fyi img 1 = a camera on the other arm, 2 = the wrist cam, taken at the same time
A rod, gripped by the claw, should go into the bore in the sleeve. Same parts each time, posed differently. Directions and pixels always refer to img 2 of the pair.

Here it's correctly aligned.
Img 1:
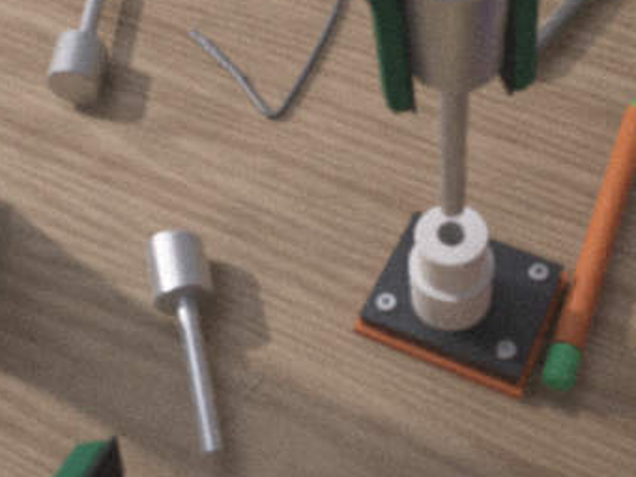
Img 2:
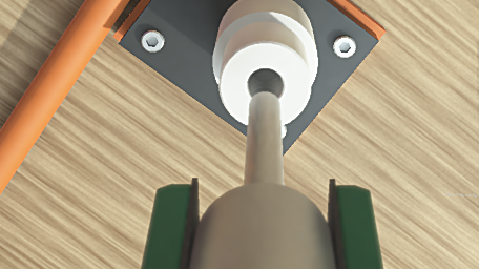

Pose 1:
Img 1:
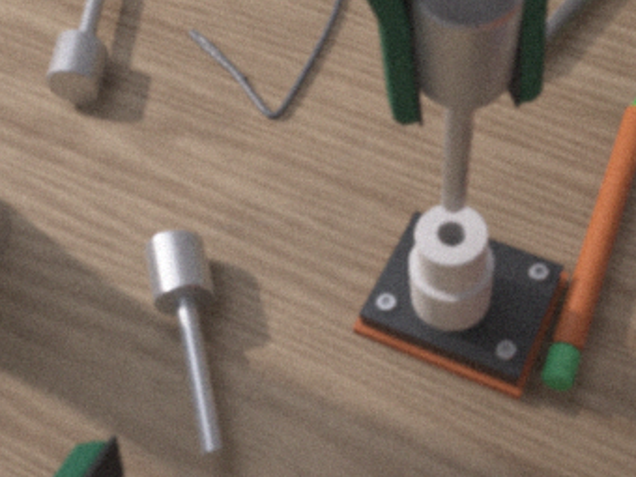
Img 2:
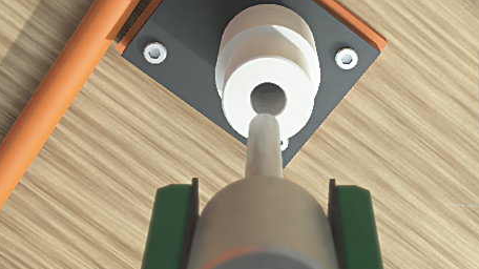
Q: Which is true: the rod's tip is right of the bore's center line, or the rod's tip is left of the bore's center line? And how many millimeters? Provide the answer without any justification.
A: Left, 0.6 mm
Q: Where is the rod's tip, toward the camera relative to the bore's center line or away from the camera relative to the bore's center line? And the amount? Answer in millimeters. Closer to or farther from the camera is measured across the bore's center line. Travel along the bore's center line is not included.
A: Away, 1.1 mm
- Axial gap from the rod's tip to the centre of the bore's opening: 10.6 mm

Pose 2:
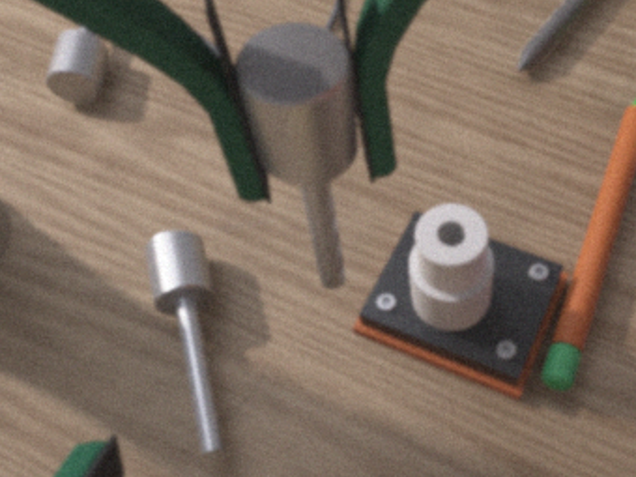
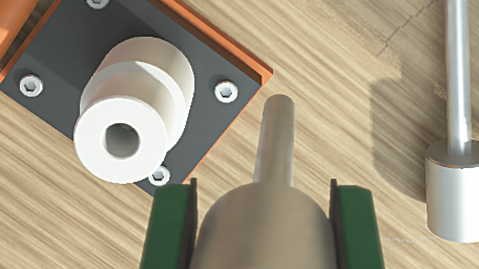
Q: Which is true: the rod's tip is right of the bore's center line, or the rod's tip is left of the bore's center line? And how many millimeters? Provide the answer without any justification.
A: Right, 25.6 mm
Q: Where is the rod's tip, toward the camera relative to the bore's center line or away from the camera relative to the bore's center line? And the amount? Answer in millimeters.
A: Toward, 14.6 mm
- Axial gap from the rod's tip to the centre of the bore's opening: 6.6 mm

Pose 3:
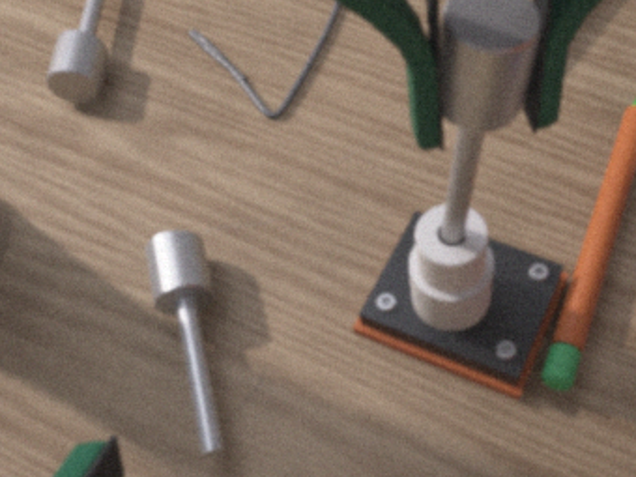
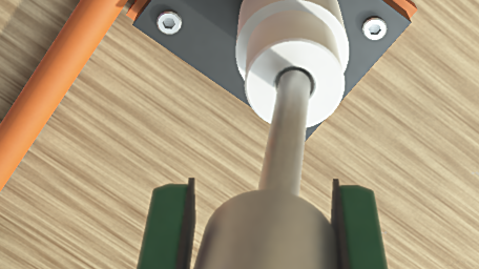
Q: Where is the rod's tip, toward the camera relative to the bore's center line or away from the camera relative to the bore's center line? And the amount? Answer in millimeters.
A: Toward, 0.3 mm
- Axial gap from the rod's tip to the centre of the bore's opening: 0.4 mm

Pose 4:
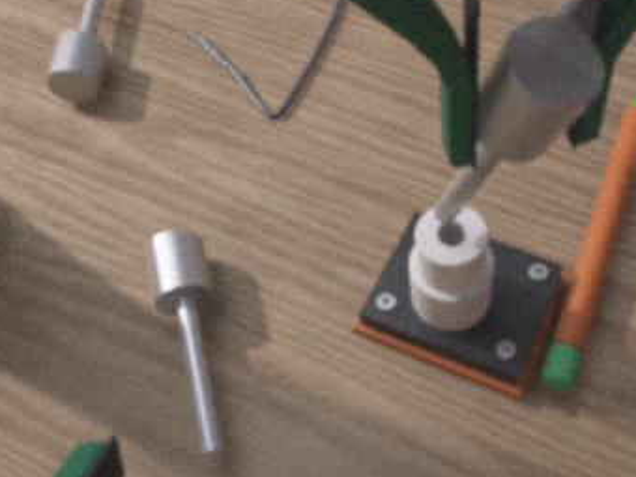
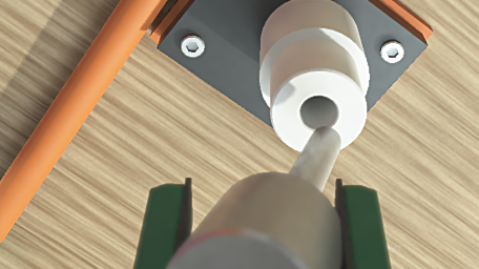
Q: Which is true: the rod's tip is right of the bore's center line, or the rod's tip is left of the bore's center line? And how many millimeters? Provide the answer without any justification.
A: Right, 0.6 mm
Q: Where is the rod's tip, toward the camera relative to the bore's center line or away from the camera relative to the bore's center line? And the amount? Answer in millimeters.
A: Away, 2.6 mm
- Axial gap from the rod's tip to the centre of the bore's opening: 5.4 mm
